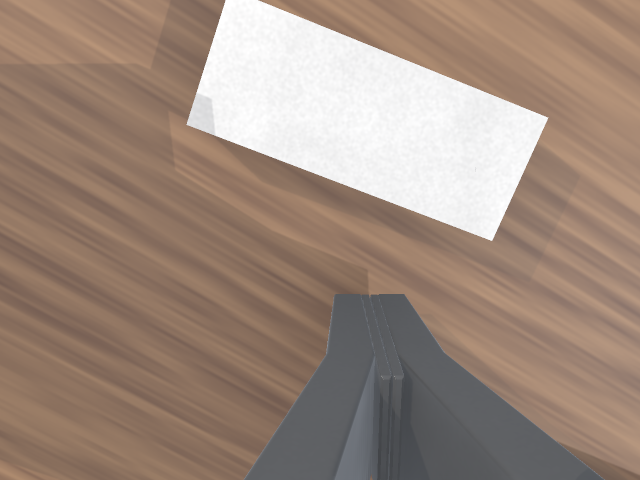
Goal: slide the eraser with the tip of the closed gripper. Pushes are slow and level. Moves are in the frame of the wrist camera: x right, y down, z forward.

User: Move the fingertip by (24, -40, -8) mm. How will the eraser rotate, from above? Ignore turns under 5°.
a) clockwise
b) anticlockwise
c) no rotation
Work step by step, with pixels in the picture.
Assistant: The push goes from (368, 344) to (503, 140).
In the picture, it goes mostly up.
The center of mass is at (363, 122).
The push's line passes right of the center of mass.
Pushing up, right of the center of mass, turns it counterclockwise.
Answer: b
